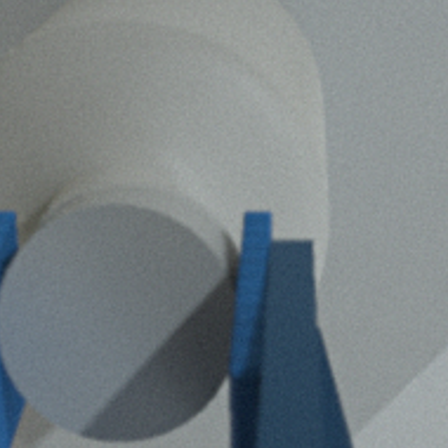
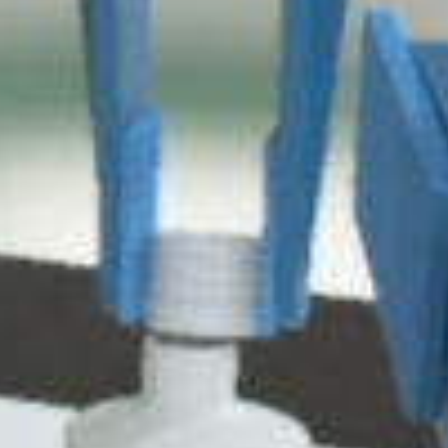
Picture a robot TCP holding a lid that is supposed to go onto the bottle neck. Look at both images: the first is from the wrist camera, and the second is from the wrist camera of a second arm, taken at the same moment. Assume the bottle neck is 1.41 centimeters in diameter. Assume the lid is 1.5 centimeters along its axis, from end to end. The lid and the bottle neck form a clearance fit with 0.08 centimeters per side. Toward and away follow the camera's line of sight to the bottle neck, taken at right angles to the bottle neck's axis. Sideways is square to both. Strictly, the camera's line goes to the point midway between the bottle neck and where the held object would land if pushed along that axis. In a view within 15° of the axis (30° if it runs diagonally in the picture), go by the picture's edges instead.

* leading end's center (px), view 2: (206, 328)
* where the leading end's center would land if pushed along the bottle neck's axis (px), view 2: (205, 342)
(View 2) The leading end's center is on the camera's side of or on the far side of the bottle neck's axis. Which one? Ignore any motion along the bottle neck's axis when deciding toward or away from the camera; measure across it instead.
camera's side
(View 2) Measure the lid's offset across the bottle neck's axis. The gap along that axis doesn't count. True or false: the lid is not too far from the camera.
True
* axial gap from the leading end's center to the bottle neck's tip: 2.2 mm
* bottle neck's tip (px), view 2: (190, 338)
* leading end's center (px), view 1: (137, 291)
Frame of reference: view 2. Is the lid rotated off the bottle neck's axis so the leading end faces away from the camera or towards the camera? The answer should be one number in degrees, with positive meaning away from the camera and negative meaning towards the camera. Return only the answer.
-6
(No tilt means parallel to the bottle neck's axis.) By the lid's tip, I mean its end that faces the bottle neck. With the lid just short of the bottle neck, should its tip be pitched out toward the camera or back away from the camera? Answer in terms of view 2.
Back away from the camera
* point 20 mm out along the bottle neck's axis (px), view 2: (196, 212)
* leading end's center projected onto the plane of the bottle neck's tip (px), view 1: (140, 283)
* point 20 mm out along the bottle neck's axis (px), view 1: (78, 337)
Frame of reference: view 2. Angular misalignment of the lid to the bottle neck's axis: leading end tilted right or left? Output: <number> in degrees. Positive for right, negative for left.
-1
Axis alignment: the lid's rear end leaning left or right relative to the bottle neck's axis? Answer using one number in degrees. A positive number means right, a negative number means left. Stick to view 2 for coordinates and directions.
1
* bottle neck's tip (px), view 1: (108, 266)
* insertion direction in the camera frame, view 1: [0.00, -0.28, 0.96]
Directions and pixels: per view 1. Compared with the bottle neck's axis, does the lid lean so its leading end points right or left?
right
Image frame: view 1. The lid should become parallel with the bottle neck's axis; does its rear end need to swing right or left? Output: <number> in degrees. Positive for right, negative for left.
3
